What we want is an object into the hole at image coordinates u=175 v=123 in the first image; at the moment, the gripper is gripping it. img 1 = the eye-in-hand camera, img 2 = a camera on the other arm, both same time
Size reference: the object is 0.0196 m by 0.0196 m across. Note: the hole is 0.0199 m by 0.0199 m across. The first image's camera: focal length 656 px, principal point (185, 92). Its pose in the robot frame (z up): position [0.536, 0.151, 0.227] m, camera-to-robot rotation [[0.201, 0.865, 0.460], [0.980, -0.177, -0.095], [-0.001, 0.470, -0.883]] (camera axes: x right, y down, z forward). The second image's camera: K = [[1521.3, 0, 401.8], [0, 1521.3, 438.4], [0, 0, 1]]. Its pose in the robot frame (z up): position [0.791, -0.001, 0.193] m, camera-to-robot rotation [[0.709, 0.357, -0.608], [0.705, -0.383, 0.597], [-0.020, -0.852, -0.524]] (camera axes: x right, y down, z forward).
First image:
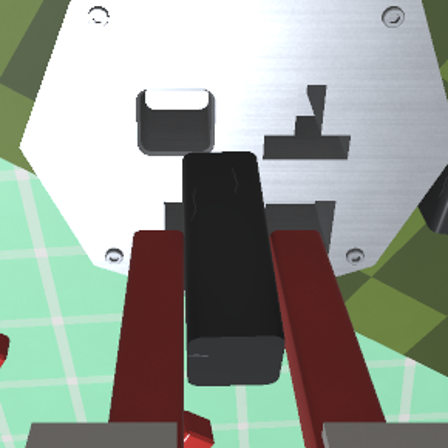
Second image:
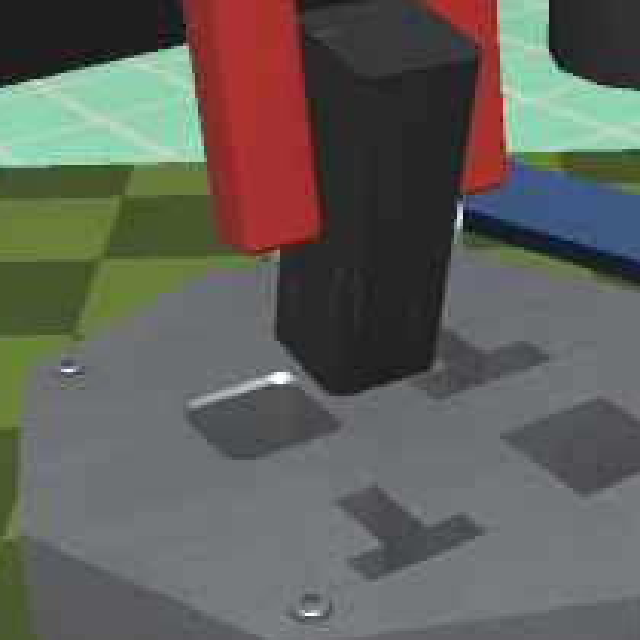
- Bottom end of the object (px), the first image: (218, 178)
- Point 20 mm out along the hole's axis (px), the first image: (174, 164)
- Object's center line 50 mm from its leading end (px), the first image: (234, 353)
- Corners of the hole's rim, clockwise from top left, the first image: (138, 91), (212, 91), (210, 153), (141, 153)
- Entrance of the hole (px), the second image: (263, 415)
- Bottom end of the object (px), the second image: (354, 347)
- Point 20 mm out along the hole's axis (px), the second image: (254, 302)
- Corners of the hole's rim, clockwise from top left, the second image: (179, 407), (286, 372), (349, 422), (238, 462)
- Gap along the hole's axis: 12.7 mm
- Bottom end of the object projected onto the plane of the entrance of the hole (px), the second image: (357, 418)
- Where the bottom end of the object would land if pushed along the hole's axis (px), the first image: (216, 152)

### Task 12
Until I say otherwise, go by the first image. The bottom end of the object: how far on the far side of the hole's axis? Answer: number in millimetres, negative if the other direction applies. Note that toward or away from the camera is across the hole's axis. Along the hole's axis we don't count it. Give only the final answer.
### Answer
+9.8

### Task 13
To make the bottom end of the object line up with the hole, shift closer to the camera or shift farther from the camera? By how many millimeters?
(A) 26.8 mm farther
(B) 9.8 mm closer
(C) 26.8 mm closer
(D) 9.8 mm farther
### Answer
B

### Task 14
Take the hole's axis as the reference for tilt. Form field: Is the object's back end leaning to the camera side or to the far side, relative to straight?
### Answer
The back end leans 11° to the far side.

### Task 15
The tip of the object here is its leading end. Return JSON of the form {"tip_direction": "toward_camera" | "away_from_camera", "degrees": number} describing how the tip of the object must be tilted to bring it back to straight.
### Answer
{"tip_direction": "away_from_camera", "degrees": 11}

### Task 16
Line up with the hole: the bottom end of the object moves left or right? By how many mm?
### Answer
Left, 11.3 mm

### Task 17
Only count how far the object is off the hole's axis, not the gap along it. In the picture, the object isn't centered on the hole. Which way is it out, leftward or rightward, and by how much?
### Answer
Rightward, 11.3 mm

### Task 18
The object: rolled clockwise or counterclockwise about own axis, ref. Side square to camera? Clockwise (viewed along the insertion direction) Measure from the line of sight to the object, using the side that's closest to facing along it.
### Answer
Clockwise

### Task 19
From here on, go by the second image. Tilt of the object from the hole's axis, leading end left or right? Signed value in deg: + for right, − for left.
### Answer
-7

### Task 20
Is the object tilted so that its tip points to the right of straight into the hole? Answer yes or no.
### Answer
no
